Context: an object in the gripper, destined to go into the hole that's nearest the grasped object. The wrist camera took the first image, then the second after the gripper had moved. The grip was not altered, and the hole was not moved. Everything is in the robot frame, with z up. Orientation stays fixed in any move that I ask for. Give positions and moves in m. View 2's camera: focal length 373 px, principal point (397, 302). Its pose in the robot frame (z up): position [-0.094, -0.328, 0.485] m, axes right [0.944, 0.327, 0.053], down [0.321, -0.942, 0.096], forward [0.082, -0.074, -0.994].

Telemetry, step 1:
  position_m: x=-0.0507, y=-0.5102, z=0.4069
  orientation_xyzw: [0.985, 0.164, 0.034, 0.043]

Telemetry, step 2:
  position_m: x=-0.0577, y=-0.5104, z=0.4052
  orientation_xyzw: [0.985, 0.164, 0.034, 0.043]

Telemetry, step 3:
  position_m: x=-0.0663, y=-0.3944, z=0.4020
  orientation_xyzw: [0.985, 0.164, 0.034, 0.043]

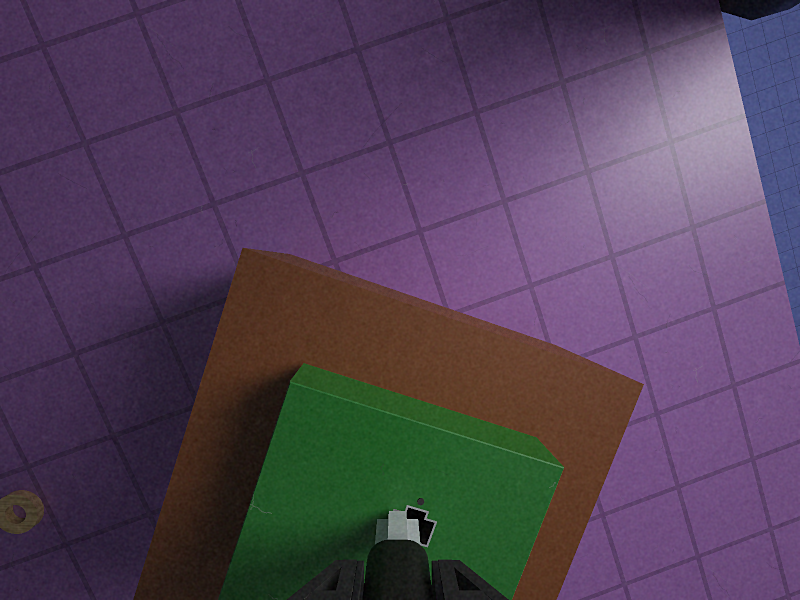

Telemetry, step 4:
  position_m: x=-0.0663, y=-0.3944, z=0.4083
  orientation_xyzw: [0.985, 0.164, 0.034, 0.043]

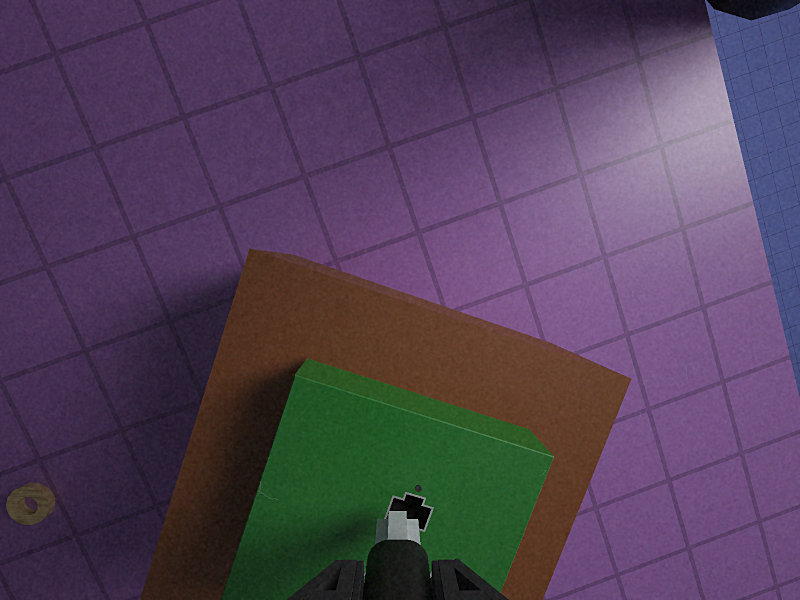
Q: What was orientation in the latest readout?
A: [0.985, 0.164, 0.034, 0.043]

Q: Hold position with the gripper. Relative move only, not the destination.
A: x=0.0000, y=0.0000, z=0.0000
